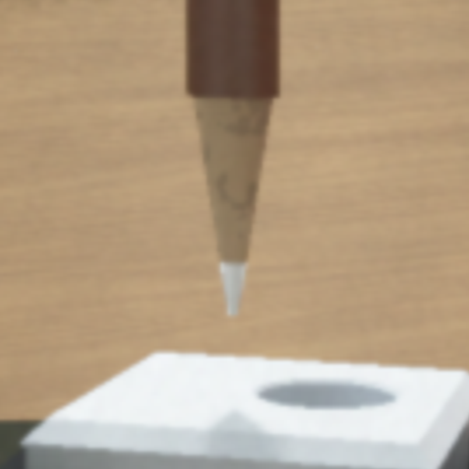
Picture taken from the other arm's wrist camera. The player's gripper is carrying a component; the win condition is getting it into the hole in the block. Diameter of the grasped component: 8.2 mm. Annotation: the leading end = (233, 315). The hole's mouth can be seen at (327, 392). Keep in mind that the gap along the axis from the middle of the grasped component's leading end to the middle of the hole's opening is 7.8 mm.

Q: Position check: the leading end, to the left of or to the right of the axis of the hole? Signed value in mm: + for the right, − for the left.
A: -8.8
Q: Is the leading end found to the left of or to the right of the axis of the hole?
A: left
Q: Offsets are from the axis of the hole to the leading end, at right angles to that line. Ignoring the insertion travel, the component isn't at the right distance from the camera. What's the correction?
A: Move it farther from the camera.
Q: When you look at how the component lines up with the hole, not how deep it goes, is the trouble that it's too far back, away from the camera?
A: No
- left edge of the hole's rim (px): (257, 392)
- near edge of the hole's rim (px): (329, 408)
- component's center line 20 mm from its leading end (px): (233, 88)
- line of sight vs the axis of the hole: 78 degrees
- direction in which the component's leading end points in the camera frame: [-0.02, 0.95, 0.30]
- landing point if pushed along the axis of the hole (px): (233, 398)
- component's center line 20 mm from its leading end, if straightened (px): (233, 88)
